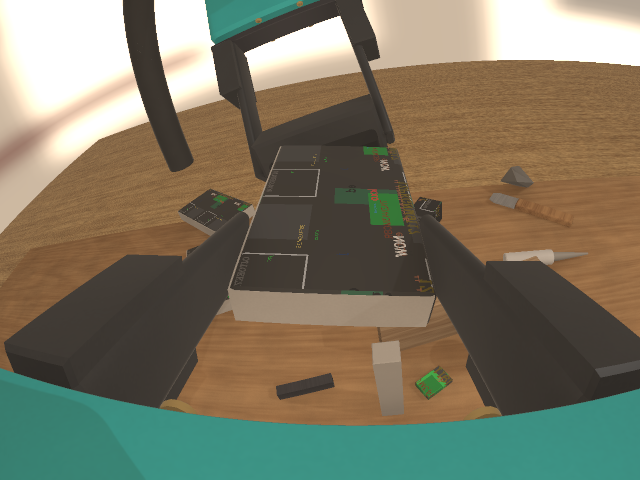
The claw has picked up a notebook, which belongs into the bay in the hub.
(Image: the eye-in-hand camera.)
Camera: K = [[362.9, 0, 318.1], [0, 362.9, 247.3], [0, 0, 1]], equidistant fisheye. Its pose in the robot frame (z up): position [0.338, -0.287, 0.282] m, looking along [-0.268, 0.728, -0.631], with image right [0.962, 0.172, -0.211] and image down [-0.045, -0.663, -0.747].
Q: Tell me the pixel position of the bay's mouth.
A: (324,159)
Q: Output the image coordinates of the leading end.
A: (338,158)
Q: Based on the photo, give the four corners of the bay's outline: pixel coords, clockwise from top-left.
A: (267,164), (375,127), (384,155), (278,189)
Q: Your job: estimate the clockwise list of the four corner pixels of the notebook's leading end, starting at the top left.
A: (281,146), (397,148), (394,172), (282,170)
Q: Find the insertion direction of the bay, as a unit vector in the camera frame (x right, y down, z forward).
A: [0.05, -0.57, 0.82]
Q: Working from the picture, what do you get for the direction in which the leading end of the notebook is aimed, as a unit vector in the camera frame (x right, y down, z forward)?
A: [0.07, -0.63, 0.77]
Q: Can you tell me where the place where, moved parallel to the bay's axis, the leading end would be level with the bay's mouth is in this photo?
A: (338,155)
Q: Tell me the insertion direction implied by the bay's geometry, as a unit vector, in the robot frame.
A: [-0.14, 0.98, -0.11]
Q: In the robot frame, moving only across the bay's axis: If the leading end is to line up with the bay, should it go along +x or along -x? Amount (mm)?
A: -x, 9 mm
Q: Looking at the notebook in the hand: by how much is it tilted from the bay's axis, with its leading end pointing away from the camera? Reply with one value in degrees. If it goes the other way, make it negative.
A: -5
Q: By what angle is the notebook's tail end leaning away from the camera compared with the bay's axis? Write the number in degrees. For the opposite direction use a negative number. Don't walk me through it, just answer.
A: 5
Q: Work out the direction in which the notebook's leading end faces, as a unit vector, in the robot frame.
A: [-0.12, 0.99, -0.03]
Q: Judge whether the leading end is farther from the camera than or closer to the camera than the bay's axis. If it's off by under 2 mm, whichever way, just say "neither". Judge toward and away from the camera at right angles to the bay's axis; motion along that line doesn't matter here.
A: closer
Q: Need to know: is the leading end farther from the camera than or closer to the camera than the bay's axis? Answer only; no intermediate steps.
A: closer
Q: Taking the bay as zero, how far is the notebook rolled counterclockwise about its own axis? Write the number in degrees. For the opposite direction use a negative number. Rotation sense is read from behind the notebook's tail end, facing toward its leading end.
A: -20
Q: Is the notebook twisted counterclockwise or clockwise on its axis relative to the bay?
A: clockwise
